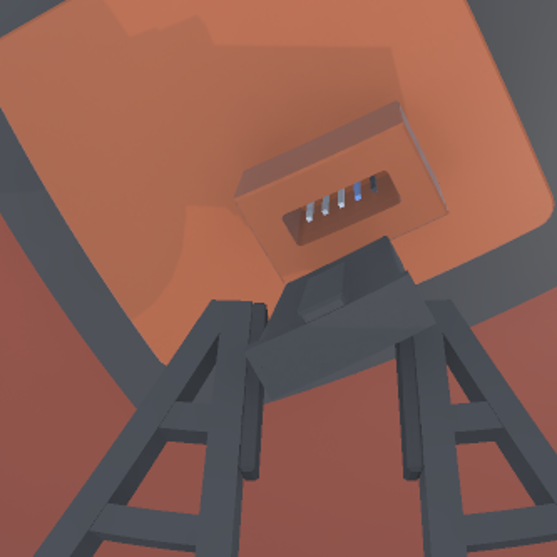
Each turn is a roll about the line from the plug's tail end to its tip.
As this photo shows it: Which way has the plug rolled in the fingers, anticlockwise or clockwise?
Anticlockwise
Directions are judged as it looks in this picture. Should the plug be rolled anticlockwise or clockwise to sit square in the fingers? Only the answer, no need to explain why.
Clockwise
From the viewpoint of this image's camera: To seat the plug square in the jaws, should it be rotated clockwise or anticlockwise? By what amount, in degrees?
27 deg clockwise
